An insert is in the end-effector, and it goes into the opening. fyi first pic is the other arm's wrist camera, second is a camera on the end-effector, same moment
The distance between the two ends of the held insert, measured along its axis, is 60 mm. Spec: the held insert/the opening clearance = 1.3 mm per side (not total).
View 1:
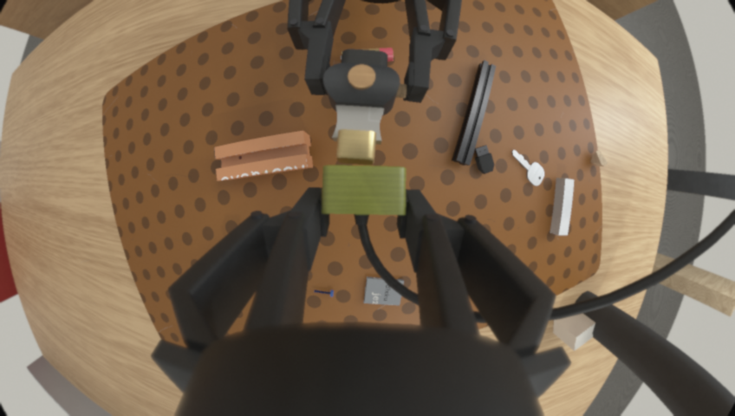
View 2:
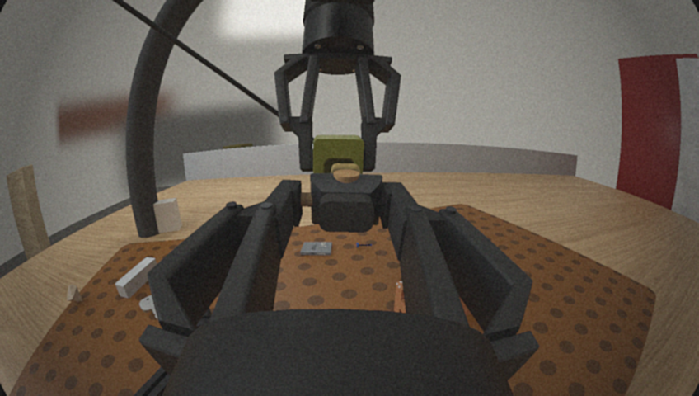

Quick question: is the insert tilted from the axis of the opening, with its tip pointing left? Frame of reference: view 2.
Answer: no

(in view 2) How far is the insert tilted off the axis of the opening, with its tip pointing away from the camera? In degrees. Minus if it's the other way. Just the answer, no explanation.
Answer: 0.6

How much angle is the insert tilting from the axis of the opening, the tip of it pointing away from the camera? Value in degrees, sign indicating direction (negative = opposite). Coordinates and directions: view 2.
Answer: 0.6

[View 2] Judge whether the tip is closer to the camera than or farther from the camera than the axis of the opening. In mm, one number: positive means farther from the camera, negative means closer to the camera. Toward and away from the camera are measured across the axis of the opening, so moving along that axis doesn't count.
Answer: 0.7
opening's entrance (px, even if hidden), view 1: (362, 172)
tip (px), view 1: (355, 161)
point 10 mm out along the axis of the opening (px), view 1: (362, 153)
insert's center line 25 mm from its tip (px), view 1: (359, 114)
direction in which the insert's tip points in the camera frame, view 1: [-0.08, 1.00, 0.01]
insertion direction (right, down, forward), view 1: [-0.02, 1.00, 0.01]
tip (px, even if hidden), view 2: (345, 176)
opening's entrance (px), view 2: (339, 174)
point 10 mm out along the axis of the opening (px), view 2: (340, 178)
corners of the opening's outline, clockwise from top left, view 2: (324, 159), (355, 159), (354, 188), (324, 188)
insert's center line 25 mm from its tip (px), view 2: (345, 189)
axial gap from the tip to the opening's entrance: 5.6 mm
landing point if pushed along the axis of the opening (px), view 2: (344, 174)
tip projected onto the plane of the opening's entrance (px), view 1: (355, 172)
